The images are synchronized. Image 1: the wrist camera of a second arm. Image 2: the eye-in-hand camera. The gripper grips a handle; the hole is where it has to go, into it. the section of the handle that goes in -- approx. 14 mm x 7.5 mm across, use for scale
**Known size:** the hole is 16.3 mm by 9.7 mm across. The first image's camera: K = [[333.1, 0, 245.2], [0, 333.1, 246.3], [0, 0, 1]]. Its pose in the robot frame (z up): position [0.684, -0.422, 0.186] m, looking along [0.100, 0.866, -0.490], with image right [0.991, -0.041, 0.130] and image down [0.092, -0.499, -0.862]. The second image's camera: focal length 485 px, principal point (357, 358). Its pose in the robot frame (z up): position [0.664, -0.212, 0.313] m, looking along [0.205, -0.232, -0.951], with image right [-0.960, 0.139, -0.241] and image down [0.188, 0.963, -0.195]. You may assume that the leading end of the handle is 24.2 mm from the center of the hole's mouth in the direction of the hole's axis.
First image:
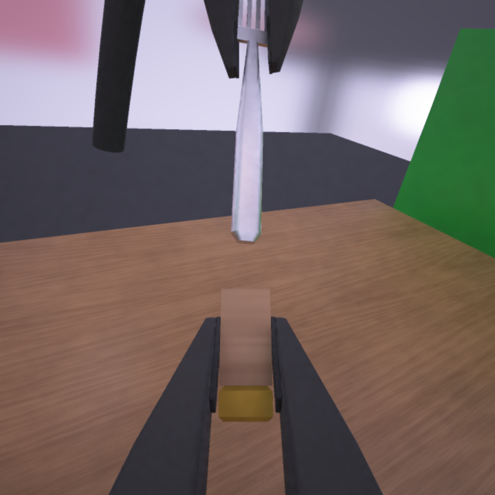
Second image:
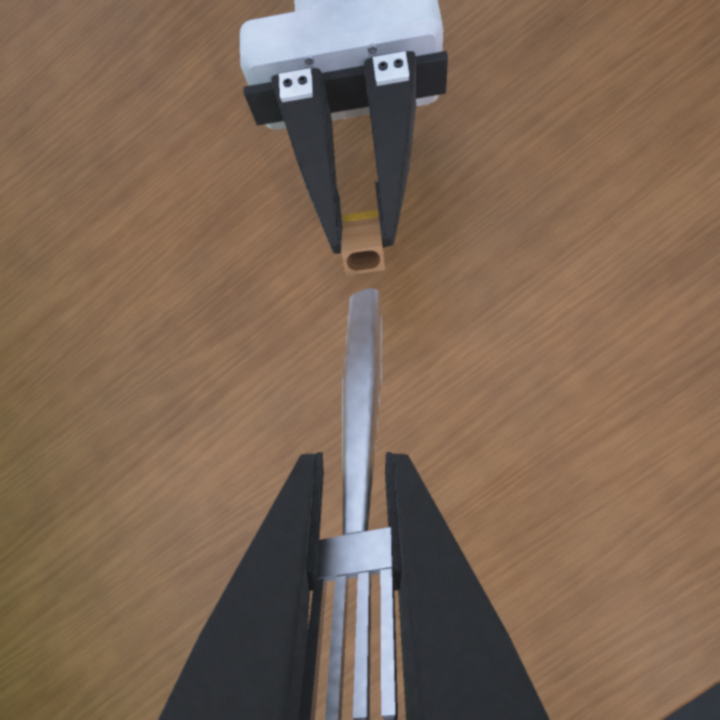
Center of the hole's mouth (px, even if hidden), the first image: (245, 292)
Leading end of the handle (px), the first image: (245, 242)
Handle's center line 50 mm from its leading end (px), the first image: (249, 149)
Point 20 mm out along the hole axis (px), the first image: (245, 247)
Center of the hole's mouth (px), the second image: (363, 260)
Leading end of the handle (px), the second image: (365, 293)
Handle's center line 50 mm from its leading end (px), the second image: (362, 360)
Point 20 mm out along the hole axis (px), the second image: (364, 280)
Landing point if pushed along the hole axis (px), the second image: (364, 268)
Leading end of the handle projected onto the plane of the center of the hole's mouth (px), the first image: (245, 294)
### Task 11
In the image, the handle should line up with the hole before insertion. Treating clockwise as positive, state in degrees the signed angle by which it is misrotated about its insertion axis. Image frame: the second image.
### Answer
-10°
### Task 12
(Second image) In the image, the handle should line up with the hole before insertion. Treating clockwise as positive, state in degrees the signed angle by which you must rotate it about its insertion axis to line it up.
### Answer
+10°
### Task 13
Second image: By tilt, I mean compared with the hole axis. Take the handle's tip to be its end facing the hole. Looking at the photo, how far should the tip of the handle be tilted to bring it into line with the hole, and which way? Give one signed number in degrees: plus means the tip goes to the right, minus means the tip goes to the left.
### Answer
-2°
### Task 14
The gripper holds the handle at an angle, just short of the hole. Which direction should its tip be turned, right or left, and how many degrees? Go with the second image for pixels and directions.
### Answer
Left, 2 degrees
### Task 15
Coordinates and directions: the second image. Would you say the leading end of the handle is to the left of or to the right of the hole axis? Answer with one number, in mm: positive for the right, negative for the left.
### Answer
0.5
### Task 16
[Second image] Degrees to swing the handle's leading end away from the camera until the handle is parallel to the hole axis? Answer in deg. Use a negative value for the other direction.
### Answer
-1
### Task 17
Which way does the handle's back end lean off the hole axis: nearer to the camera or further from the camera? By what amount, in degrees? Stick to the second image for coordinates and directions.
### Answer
Nearer, 1 degree
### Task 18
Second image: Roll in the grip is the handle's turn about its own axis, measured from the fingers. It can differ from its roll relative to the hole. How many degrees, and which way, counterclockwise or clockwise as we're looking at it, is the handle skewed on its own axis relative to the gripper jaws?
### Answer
19 degrees counterclockwise
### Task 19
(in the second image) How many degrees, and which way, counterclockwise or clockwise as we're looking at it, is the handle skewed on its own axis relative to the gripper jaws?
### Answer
19 degrees counterclockwise
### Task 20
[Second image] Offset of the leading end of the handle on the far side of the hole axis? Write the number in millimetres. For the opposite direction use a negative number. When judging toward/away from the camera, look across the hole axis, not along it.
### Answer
4.4
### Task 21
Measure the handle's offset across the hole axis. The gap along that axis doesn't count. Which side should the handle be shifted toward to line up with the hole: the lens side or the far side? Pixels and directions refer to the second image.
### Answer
the lens side
